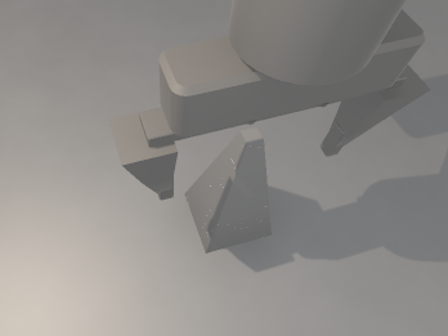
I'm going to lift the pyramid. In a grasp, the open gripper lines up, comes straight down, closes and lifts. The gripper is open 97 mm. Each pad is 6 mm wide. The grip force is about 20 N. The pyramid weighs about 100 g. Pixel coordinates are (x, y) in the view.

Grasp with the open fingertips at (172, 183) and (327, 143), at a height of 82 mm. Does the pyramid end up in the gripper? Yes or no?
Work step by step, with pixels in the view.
Way in: clear.
The fingers overlap it by 14 mm from their tips.
Width at the pads: 15 mm
Once gripped, the pads press on it about 15° from head-on.
Weight: about 100 g
Center of mass: (232, 195), 7 mm horizontally from the middle of where it's gripped
The pads can hold that.
Answer: Yes
